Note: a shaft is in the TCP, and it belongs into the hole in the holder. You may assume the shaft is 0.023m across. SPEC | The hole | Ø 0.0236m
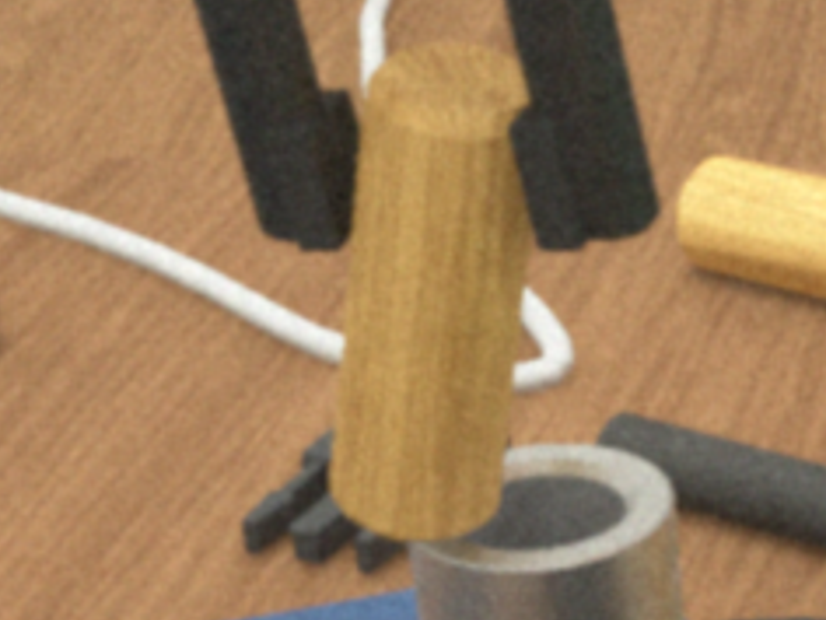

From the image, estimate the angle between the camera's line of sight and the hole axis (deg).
63 degrees
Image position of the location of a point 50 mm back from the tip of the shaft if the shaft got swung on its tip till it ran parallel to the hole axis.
x=370, y=153
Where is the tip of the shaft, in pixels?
x=414, y=499
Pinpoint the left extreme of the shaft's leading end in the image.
x=343, y=496
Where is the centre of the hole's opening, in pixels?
x=538, y=503
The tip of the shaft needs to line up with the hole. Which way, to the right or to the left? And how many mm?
Right, 16.6 mm
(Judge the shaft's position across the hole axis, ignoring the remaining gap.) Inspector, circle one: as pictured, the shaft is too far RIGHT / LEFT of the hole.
Left
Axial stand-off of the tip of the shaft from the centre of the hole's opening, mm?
2.5 mm
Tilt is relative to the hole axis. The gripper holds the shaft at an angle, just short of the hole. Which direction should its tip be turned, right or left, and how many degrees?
Right, 11 degrees
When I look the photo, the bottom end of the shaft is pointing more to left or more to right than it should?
left
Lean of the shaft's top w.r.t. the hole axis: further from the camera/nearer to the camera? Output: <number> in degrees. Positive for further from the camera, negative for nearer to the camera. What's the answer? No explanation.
-10
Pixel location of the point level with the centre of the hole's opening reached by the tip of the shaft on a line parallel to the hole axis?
x=416, y=516
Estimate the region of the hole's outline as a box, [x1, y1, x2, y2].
[452, 463, 625, 545]
